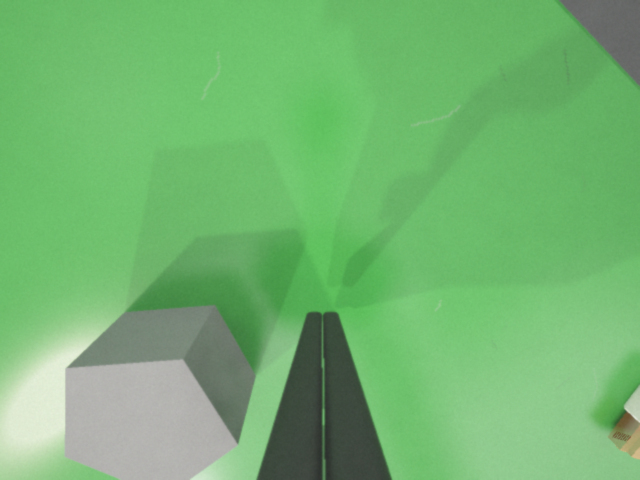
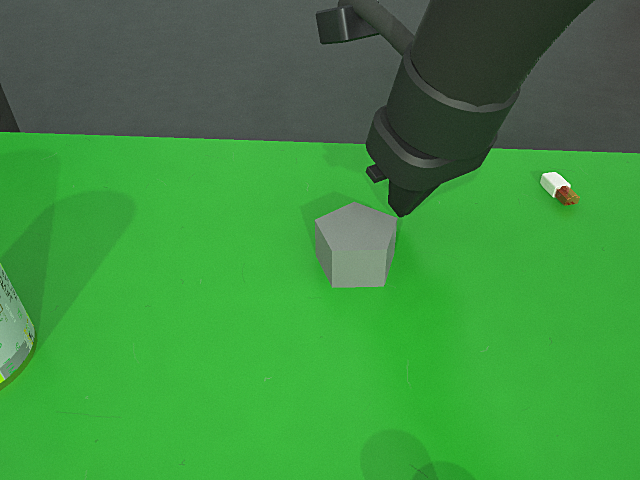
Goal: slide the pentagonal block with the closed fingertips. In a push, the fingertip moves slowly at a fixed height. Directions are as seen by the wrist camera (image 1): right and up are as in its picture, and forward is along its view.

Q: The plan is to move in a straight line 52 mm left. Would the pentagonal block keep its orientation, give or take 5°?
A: No
